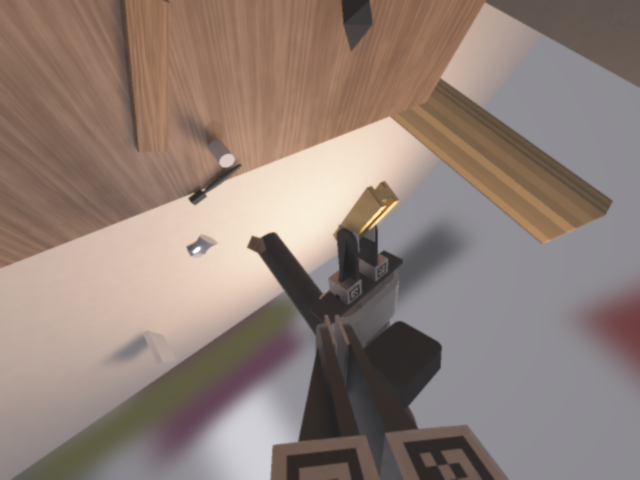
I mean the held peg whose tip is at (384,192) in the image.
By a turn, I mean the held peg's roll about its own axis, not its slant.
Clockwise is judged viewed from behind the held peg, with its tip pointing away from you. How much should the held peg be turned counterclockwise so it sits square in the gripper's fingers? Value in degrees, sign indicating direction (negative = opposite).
-7
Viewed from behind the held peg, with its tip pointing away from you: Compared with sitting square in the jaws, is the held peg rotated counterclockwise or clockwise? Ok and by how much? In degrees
counterclockwise, 7°
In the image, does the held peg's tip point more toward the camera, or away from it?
toward
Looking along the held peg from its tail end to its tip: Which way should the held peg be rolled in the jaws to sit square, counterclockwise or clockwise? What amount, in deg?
clockwise, 7°
